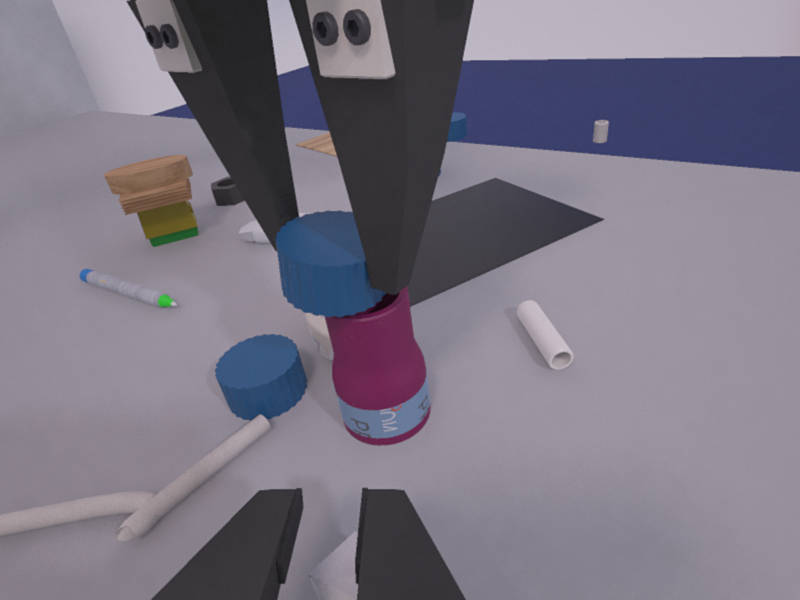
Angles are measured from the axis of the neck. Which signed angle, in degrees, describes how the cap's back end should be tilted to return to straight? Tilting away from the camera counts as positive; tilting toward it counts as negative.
+4.7°
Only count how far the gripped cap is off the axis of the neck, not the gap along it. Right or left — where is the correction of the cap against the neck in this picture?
Right
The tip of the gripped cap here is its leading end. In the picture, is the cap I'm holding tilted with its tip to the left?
Yes
